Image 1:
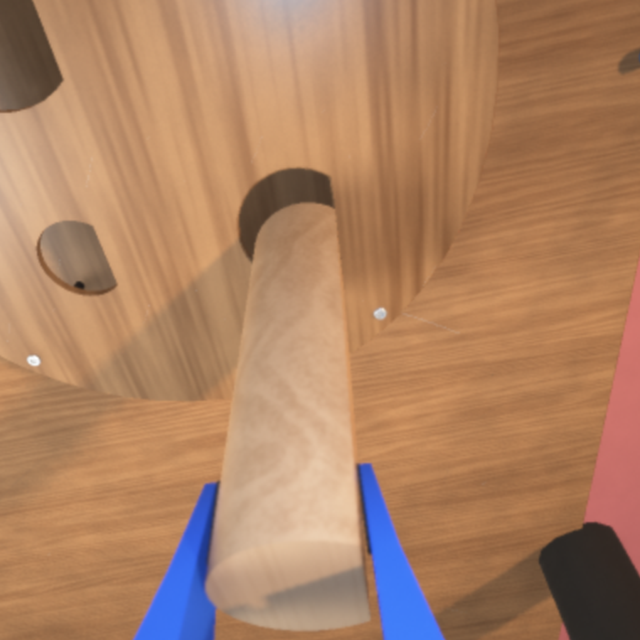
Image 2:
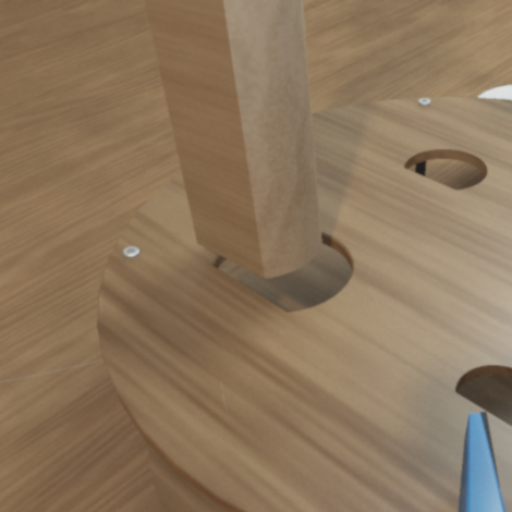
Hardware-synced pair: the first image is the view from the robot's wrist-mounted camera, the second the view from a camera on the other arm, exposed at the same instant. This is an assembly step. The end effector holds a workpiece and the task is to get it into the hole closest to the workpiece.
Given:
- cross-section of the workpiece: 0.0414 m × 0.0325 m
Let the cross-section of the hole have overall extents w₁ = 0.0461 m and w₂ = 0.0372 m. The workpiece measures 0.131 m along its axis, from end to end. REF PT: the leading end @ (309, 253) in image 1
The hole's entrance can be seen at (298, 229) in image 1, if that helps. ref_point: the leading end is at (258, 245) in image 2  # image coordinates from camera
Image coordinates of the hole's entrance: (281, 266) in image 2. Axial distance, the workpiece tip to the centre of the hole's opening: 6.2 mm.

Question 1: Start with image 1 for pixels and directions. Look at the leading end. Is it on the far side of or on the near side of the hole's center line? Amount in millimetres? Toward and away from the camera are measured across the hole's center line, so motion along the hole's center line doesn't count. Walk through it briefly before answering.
Image 1: leading end at (309, 253), hole at (298, 229)
Image 2: leading end at (258, 245), hole at (281, 266)
Let g be the gap along the axis, d the offset away from image 1's camera, and s the offset to the right in image 1
s ≈ 3.4 mm
In image 1 it looks 8.9 mm out along the axis: 0.4 g + 0.92 d - 0.02 s = 8.9
In image 2 it looks 7.4 mm out along the axis: 0.82 g + 0.48 d - 0.32 s = 7.4
Solving: g = 6.2 mm, d = 7.0 mm
=> 7.0 mm to the far side
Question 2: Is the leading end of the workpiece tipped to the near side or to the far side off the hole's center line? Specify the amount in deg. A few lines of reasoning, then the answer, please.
Leading end at (309, 253)
50 mm back along its center line: (308, 336)
If it were straight, that would be at (314, 326)
The difference has a component of 10.5 px to the far side
At about 2.64 px/mm, that's 10.5 / 2.64 = 4.0 mm
Its tail end leans asin(4.0 / 50) = 5° that way, so its leading end points to the near side
=> 5° to the near side
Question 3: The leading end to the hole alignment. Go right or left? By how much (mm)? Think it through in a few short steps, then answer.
Leading end at (309, 253), hole at (298, 229)
Gap along the axis ≈ 6.2 mm
Pushed straight in, it lands at (308, 246)
Its miss has a component of 8.8 px right
Scale that way ≈ 2.57 px/mm
Offset = 8.8 / 2.57 = 3.4 mm
=> 3.4 mm left
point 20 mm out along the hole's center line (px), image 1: (299, 253)
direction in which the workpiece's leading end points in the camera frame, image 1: [-0.02, -0.69, 0.73]
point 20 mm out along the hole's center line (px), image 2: (275, 212)
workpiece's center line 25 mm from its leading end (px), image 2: (246, 170)
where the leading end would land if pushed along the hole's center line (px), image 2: (260, 261)
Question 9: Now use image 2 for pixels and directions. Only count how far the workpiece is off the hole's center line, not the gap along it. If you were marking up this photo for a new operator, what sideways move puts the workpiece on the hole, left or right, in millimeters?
Right, 6.7 mm
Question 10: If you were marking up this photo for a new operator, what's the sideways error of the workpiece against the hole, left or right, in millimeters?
Left, 6.7 mm
